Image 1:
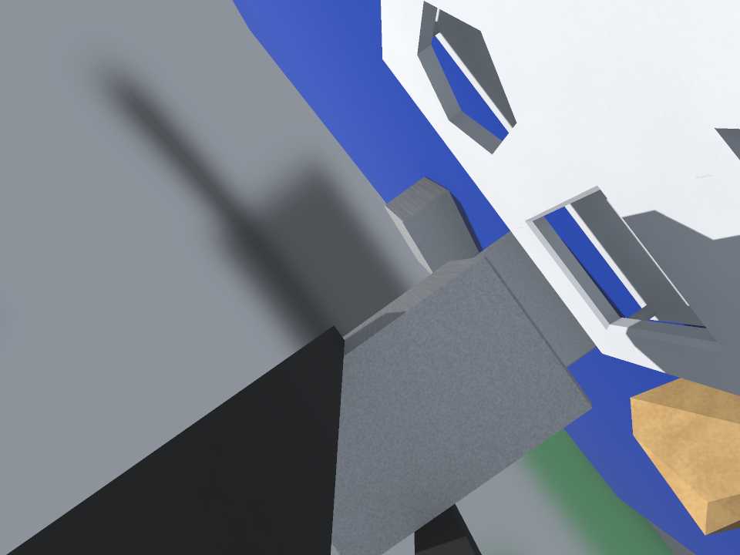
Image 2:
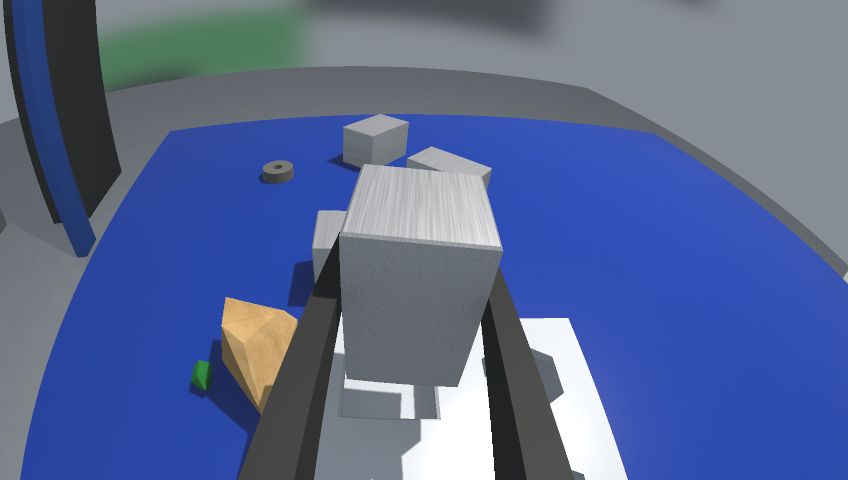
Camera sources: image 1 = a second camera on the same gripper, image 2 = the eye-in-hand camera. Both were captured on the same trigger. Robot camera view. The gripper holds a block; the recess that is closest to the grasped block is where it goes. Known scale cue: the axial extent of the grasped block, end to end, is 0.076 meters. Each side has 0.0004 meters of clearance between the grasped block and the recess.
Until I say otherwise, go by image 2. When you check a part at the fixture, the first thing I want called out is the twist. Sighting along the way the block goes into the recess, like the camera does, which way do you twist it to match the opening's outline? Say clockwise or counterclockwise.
counterclockwise
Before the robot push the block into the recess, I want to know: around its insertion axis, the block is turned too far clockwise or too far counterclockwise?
Too far clockwise
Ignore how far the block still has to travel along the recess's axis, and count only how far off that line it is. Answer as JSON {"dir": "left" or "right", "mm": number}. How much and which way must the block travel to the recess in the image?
{"dir": "left", "mm": 5.4}
